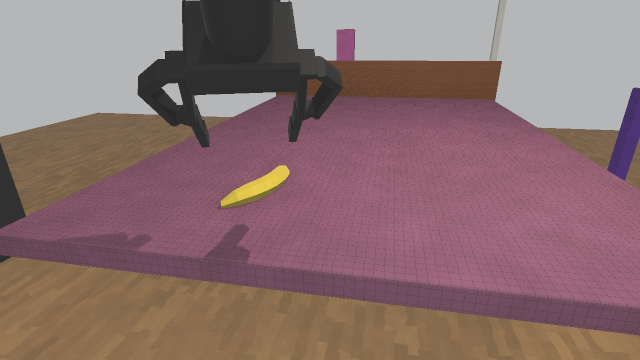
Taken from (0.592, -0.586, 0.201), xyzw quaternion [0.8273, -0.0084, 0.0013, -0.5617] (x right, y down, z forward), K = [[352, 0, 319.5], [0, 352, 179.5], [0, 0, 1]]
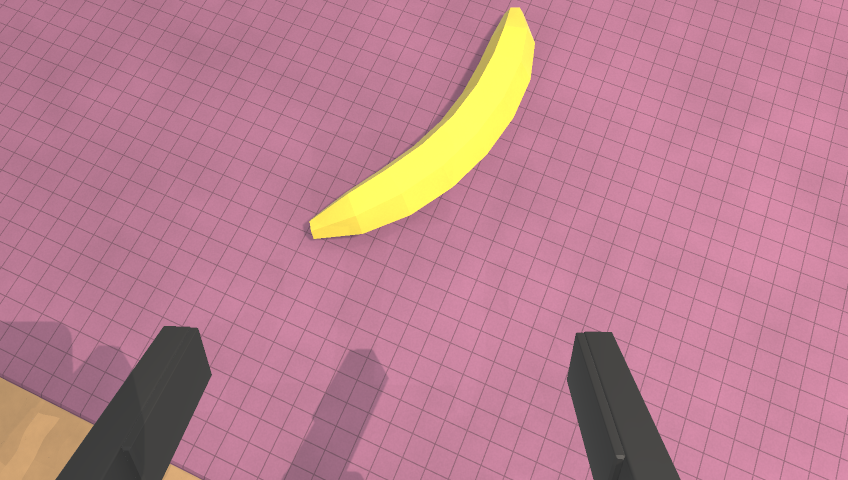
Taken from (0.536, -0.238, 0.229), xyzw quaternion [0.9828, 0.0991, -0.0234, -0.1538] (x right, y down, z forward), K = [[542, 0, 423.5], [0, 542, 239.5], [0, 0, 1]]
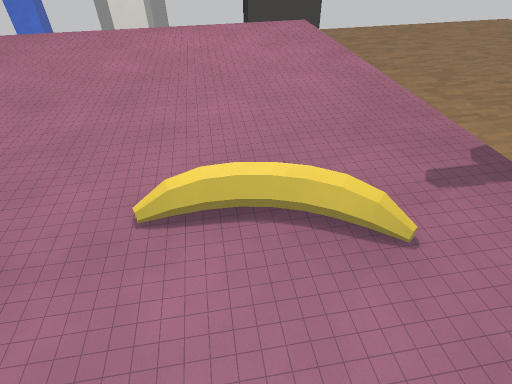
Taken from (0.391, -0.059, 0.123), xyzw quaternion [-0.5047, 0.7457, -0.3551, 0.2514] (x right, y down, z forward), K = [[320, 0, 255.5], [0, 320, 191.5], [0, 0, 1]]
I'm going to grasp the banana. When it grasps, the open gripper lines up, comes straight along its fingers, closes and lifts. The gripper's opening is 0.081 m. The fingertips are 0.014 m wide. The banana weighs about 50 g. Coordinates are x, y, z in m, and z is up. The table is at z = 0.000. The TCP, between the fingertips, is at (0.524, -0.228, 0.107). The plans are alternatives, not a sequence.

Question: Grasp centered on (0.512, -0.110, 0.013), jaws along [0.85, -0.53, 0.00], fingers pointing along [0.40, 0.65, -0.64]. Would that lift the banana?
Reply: Yes.

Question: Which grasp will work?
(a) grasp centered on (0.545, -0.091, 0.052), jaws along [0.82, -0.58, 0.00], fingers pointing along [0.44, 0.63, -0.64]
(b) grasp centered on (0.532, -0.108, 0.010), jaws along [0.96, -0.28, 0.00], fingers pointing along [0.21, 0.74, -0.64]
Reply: (b)

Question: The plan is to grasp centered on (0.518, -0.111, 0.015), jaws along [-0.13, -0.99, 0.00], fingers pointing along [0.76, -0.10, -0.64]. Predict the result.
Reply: A finger hits the banana on the way in.

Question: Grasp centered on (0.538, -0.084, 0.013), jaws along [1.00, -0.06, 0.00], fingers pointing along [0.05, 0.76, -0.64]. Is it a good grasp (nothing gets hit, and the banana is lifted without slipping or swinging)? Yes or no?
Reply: Yes

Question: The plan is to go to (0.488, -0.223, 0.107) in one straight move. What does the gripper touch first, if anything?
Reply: Nothing

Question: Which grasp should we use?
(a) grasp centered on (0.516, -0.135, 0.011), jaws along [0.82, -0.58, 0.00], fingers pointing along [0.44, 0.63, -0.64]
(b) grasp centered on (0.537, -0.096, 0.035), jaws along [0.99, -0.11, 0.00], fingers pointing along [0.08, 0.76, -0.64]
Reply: (a)

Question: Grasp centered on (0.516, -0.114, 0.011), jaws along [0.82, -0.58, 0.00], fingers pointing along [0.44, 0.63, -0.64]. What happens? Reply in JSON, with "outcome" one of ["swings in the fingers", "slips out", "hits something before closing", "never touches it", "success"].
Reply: {"outcome": "success"}

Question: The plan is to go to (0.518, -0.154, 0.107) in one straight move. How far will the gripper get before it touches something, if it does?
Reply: All the way

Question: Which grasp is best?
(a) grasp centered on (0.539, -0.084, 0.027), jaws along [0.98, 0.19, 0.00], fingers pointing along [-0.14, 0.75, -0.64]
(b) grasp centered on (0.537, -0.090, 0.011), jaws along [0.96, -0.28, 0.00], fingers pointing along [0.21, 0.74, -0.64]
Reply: (b)
